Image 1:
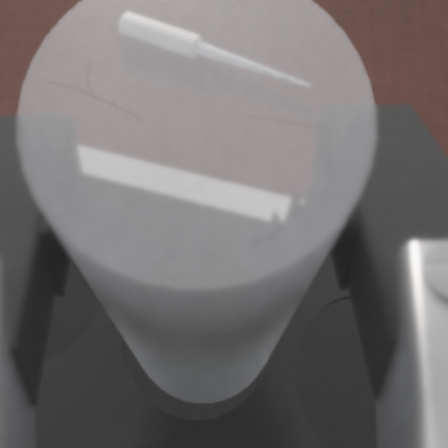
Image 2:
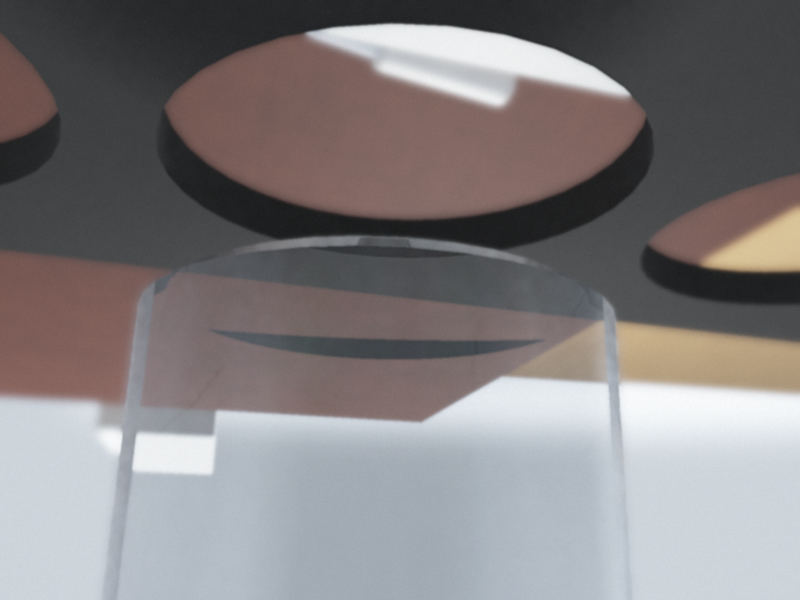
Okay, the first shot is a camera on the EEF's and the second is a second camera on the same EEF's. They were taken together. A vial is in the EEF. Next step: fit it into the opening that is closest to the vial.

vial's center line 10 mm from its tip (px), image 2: (372, 483)
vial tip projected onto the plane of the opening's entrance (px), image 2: (382, 177)
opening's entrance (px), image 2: (403, 174)
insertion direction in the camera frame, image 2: [0.02, -0.95, 0.30]
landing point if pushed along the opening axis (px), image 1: (202, 325)
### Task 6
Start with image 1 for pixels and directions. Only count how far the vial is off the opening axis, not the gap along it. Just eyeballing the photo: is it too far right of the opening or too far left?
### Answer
It's too far right.
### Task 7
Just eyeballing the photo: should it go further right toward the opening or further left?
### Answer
It should go further left.
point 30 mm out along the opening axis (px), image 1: (193, 295)
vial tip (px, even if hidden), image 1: (201, 316)
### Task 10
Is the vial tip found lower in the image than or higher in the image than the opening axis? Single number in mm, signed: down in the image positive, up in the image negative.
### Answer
-0.5
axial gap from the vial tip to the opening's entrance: 8.9 mm
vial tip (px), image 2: (377, 312)
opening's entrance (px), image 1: (195, 328)
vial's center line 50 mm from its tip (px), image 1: (199, 239)
